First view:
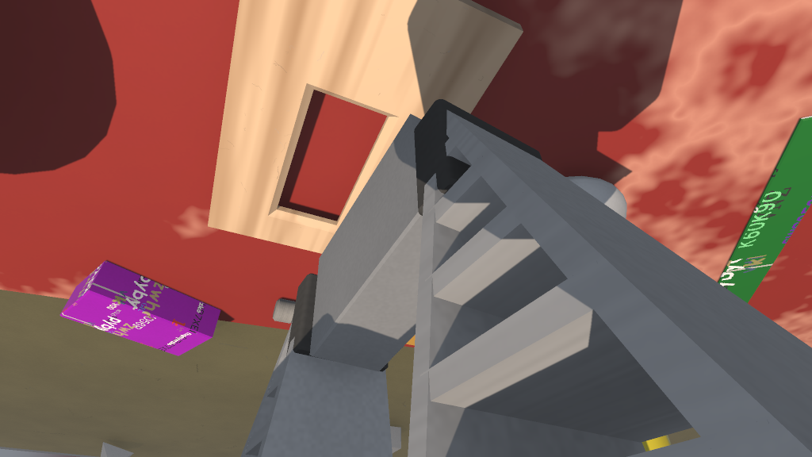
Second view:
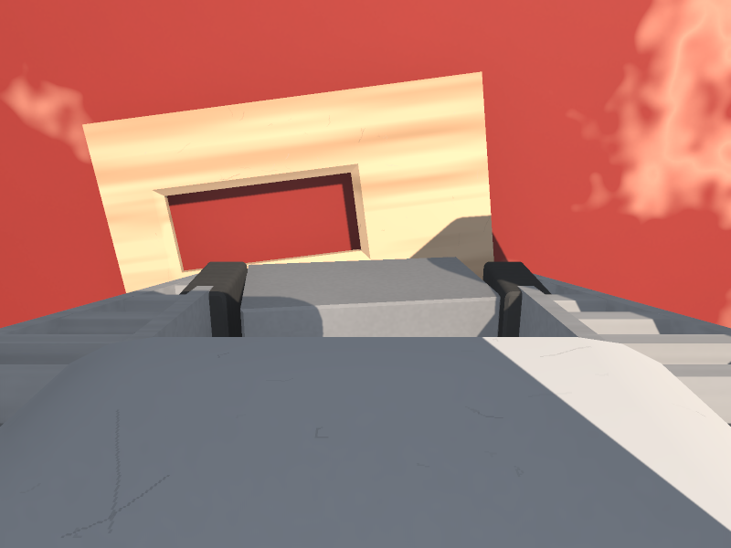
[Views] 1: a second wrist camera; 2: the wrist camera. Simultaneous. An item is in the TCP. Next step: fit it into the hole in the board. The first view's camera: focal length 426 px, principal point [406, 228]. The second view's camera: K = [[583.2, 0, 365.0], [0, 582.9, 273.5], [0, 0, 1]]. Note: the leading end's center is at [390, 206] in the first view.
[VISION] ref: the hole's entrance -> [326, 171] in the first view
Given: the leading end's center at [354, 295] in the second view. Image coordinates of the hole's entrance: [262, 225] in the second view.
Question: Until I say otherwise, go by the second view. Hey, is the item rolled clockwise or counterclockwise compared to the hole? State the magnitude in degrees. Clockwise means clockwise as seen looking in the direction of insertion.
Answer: Clockwise, 7 degrees

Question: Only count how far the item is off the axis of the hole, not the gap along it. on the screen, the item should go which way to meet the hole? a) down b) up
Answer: b

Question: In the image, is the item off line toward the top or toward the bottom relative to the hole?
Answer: Toward the bottom

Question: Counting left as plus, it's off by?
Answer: -22 mm

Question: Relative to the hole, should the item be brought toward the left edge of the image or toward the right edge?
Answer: It should be brought toward the left edge.
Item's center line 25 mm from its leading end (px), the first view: [398, 300]
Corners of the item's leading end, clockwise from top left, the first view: [410, 115], [472, 147], [375, 273], [321, 256]
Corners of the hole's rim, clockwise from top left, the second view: [161, 197], [350, 173], [361, 252], [179, 274]
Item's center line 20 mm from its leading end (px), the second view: [369, 334]
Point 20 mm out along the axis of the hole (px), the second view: [246, 246]
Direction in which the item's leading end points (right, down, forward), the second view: [-0.14, -0.28, 0.95]
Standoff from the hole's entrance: 28 mm
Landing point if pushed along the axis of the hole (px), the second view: [356, 257]
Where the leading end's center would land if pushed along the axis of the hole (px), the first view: [390, 125]

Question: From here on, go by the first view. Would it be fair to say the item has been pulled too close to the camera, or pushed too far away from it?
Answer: pulled
